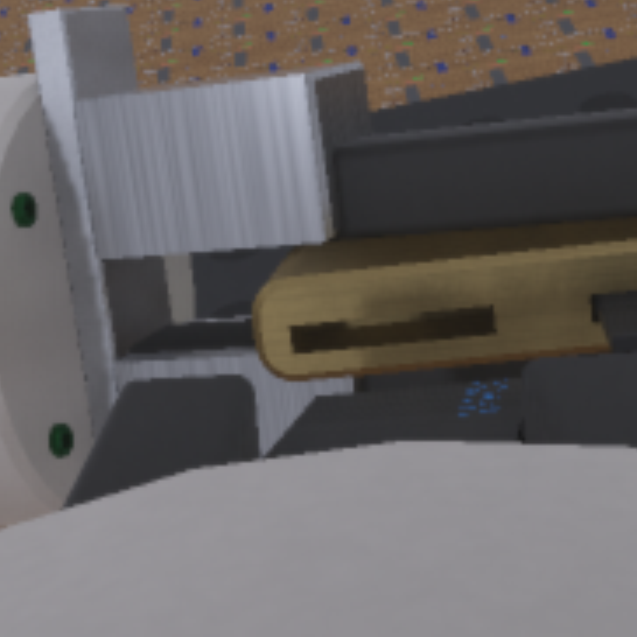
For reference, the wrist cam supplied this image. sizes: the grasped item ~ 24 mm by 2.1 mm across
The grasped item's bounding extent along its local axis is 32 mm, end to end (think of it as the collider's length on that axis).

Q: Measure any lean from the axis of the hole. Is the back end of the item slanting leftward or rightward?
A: It slants leftward.
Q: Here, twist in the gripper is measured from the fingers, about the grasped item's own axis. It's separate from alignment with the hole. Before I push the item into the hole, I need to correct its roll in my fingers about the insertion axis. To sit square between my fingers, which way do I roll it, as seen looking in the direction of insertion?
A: Clockwise
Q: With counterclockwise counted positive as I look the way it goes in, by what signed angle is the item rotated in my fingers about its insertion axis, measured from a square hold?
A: 4°
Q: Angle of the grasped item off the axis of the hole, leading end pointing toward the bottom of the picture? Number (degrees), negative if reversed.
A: +2
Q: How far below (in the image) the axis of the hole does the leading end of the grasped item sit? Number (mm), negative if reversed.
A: +2.4
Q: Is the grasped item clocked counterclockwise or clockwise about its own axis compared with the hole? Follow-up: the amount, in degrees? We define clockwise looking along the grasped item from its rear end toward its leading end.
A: counterclockwise, 1 degree
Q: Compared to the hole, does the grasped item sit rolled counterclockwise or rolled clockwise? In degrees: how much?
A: counterclockwise, 1 degree
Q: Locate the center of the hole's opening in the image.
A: (391, 330)
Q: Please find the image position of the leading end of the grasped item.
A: (423, 395)
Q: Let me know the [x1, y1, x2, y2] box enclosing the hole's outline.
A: [288, 305, 496, 354]
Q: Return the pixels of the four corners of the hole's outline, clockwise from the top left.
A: (288, 326), (493, 305), (496, 334), (292, 354)
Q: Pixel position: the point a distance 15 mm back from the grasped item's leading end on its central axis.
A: (404, 429)
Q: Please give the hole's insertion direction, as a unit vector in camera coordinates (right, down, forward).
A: [0.12, -0.16, 0.98]
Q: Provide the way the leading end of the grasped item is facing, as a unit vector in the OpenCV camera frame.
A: [0.21, -0.12, 0.97]
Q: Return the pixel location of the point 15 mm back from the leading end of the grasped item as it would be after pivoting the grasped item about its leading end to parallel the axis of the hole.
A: (417, 435)
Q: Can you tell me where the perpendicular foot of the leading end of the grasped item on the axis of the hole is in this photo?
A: (380, 373)
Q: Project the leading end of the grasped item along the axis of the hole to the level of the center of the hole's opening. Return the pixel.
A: (430, 349)
